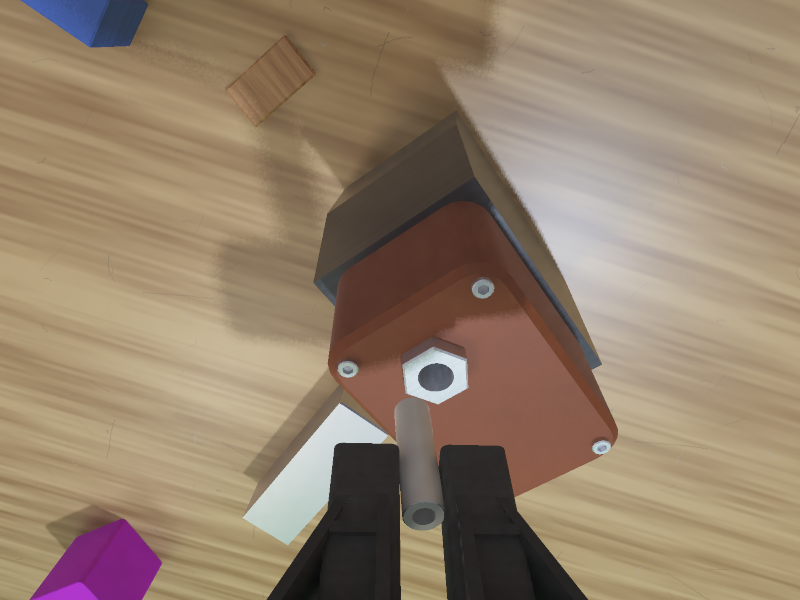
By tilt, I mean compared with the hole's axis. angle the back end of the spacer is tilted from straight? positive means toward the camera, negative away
+2°
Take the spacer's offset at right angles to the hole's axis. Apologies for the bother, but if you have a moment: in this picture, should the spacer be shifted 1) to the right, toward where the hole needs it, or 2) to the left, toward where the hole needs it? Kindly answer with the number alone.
1
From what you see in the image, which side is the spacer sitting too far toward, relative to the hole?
The left
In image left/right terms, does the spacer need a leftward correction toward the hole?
No
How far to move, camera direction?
7.8 mm away from the camera.
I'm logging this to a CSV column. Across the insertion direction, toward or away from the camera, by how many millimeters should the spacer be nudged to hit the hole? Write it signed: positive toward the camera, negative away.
-7.8
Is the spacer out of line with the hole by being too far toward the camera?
Yes
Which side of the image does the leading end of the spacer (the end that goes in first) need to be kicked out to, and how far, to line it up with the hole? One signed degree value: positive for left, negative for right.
-2°
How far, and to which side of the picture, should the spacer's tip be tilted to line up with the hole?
2° to the right
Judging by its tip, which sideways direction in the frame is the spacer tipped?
Left
